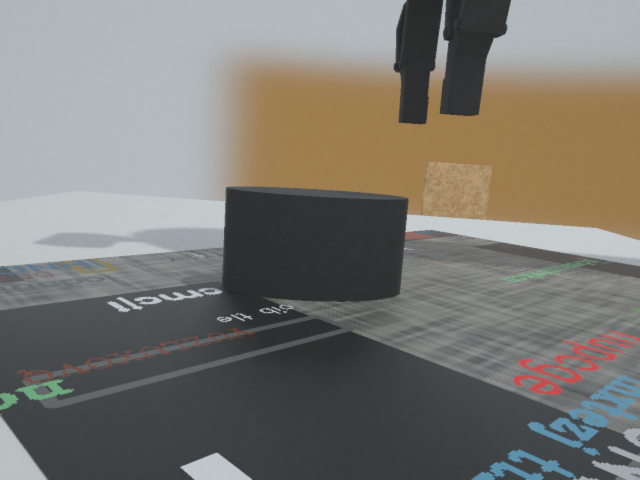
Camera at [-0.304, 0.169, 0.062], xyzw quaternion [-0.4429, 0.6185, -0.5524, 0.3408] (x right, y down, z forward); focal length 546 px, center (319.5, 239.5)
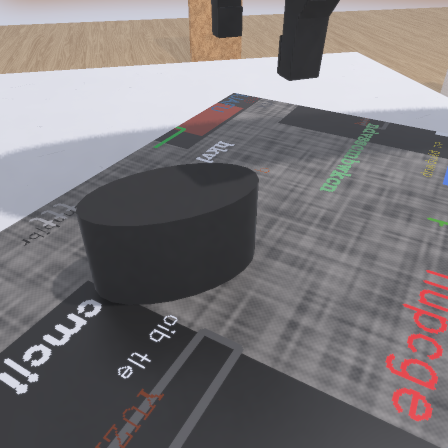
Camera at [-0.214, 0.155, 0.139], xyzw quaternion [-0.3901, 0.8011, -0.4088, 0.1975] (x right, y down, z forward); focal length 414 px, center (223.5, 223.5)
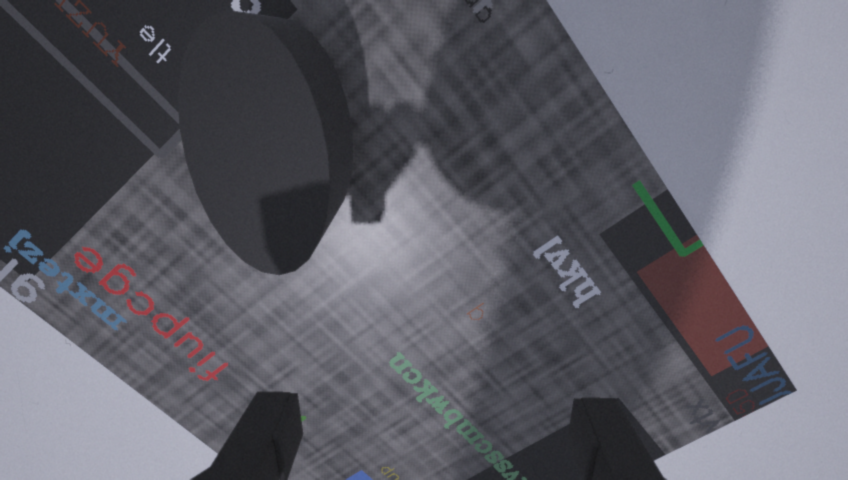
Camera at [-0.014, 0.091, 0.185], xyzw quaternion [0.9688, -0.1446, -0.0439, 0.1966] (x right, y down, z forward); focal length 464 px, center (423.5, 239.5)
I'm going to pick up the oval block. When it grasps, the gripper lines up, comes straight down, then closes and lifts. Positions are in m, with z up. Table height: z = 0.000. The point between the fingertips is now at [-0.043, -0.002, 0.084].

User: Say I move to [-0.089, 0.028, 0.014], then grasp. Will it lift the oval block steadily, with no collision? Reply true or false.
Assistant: false

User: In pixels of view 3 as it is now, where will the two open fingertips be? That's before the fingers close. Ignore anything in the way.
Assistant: [215, 257] and [398, 259]

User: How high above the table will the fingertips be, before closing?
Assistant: 0.014 m
